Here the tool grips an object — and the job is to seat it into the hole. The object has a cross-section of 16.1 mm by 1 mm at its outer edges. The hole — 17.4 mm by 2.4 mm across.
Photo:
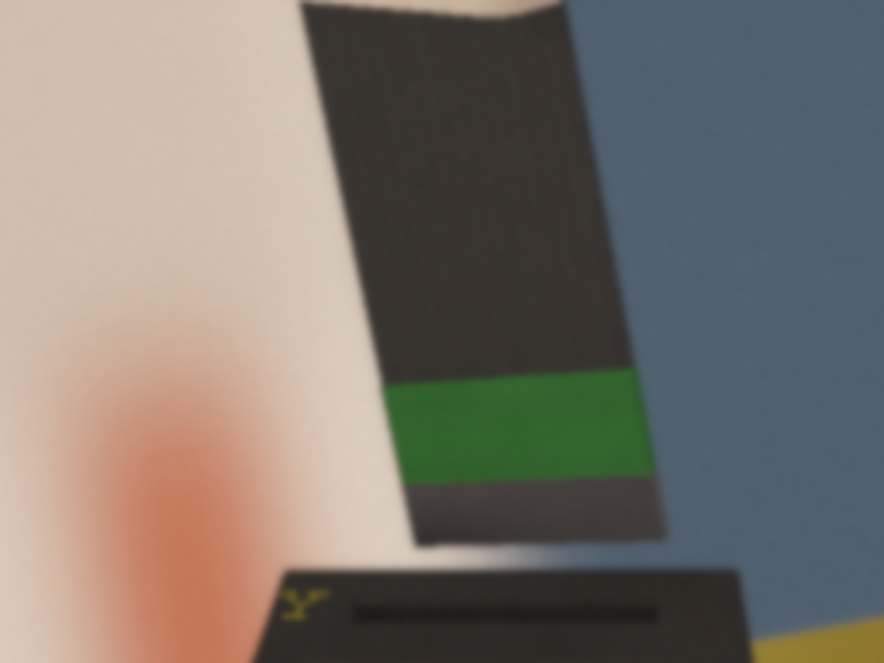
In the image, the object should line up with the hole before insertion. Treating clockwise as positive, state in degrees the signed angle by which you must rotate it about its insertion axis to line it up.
-24°
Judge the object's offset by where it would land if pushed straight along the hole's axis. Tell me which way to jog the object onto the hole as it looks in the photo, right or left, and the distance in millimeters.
Left, 1.9 millimeters
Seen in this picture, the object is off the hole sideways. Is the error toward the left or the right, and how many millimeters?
Toward the right, 1.9 mm
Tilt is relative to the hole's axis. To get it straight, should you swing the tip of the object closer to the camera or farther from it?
farther
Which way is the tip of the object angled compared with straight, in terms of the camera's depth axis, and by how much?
Toward the camera, 5°
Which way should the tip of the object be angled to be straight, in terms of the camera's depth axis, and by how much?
Away from the camera, 5°
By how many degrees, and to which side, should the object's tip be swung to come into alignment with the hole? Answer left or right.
11 degrees, left
